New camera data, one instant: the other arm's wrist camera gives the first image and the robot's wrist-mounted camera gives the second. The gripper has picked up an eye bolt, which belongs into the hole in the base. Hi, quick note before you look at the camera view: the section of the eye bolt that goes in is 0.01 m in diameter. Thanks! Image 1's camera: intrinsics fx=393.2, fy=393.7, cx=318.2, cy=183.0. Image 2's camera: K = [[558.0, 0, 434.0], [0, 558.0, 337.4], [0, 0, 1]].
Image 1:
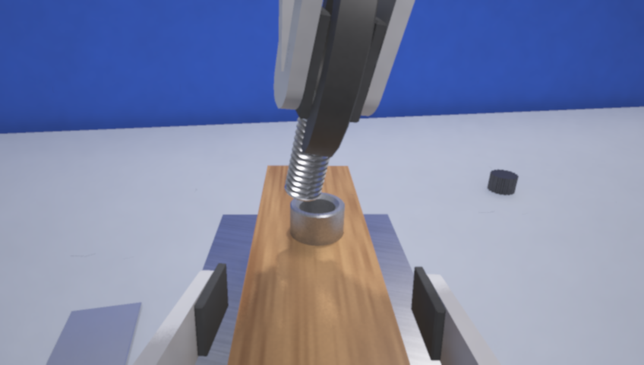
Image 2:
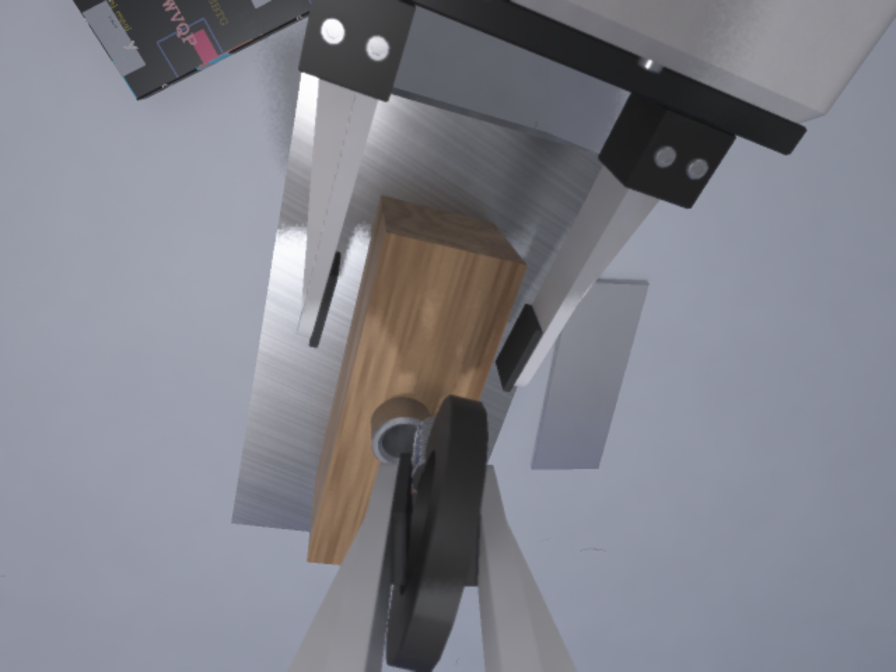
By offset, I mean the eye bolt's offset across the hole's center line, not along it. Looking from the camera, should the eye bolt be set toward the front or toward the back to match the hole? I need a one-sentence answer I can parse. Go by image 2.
It should be set toward the back.

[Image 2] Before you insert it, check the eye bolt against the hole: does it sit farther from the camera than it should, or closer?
Closer

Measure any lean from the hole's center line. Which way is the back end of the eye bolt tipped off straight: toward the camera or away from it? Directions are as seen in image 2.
The back end is tipped toward the camera.

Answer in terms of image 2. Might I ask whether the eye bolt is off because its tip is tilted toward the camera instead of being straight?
No

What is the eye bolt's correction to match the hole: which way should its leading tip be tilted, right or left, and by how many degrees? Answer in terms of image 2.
Left, 5.9 degrees

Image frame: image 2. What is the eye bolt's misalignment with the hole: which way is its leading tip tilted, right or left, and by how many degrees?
Right, 5.9 degrees

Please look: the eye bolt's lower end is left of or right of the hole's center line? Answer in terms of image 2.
right

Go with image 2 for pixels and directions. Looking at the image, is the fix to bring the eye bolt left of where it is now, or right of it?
The fix is to bring it left.
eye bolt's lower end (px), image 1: [302, 190]
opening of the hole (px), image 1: [317, 203]
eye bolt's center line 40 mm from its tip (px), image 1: [338, 35]
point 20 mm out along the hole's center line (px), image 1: [318, 138]
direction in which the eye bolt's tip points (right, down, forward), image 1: [-0.21, 0.82, 0.54]
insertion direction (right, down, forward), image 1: [-0.02, 0.91, 0.40]
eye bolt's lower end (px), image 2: [436, 434]
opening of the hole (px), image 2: [403, 444]
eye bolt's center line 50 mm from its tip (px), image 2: [433, 575]
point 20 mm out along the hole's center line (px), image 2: [409, 499]
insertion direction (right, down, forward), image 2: [-0.12, -0.45, 0.89]
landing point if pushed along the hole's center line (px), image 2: [431, 412]
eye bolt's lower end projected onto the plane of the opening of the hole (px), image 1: [302, 221]
